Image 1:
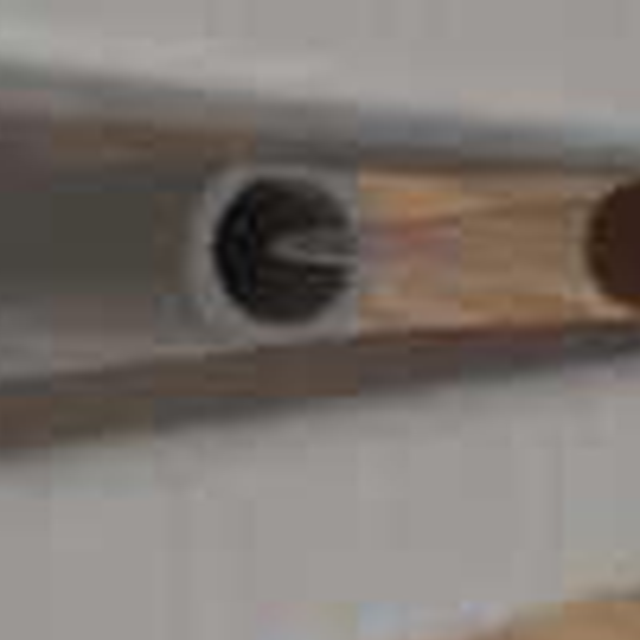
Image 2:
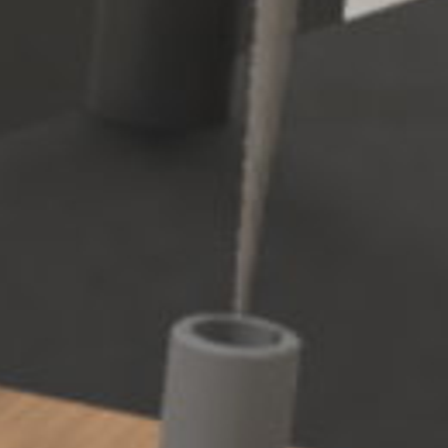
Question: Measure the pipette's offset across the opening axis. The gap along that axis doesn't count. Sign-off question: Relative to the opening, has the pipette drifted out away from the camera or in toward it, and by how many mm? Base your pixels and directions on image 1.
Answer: In toward the camera, 1.0 mm
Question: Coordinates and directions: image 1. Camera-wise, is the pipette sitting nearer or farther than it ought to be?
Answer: nearer
